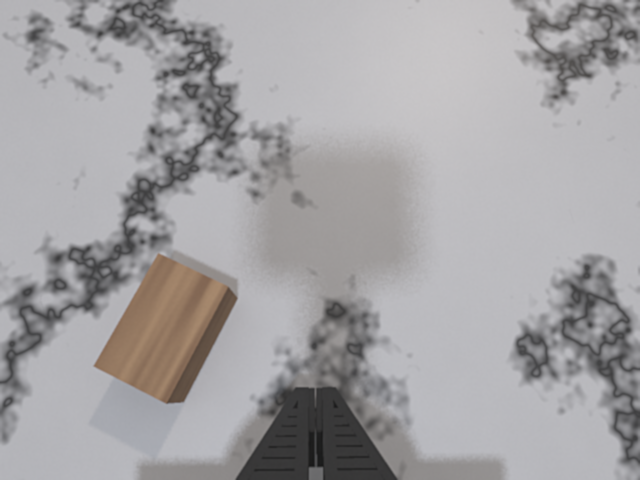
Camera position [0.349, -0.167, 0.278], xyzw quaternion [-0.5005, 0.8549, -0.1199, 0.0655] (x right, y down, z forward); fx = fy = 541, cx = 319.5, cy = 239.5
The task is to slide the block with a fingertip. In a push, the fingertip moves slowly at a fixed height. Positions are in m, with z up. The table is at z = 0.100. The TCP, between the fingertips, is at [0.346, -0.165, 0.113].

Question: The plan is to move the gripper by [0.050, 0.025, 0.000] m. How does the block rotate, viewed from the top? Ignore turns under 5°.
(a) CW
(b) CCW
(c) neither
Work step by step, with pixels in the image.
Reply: The push goes from [315, 404] to [166, 298].
In the image, it goes mostly left.
The center of mass is at [171, 329].
The push's line passes above the center of mass.
Pushing left, above the center of mass, turns it counterclockwise.
Answer: b

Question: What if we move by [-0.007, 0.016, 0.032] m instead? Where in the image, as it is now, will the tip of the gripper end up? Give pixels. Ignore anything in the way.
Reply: [268, 470]

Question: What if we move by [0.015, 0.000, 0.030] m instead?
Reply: [285, 351]

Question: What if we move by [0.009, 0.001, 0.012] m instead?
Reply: [294, 377]

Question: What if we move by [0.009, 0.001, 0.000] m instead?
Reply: [298, 376]

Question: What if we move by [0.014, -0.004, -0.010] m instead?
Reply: [304, 359]
